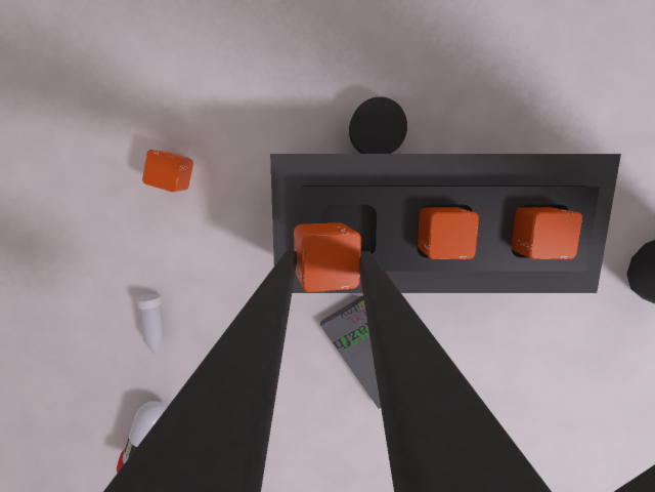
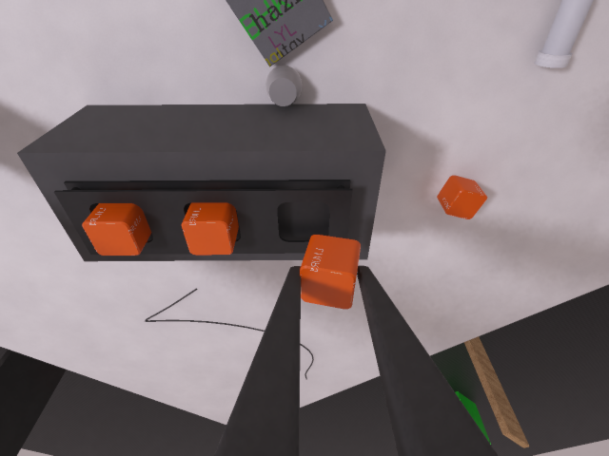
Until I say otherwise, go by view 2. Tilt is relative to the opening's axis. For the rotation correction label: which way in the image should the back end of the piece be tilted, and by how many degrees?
Right, 13.2°
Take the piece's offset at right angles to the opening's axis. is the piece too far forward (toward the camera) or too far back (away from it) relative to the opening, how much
too far forward, 2.2 mm
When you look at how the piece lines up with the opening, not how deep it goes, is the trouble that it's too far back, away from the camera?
No
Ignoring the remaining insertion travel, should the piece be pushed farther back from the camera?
Yes.
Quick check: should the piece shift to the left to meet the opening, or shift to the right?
It should shift to the left.
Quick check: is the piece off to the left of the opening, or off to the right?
It's off to the right.
